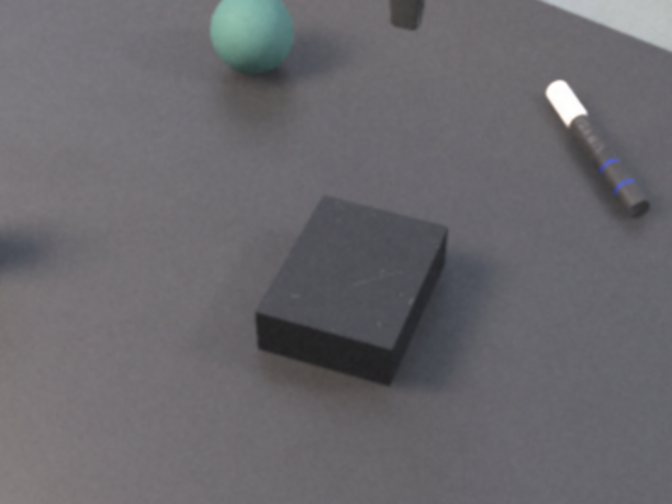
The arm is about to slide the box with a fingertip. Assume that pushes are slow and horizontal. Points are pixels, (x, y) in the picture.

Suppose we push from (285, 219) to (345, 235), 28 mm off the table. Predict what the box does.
It slides, and turns clockwise by about 20° (seen from above).
